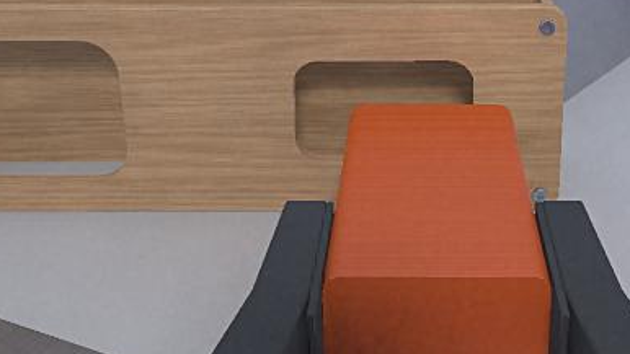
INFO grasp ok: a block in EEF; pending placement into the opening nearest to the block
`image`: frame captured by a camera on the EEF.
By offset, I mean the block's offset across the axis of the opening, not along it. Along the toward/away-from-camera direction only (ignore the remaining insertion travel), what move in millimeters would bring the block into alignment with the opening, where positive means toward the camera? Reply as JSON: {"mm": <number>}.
{"mm": 3.5}
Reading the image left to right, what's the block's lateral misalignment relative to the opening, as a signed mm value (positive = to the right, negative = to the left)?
+12.8 mm
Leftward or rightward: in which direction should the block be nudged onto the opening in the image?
Leftward
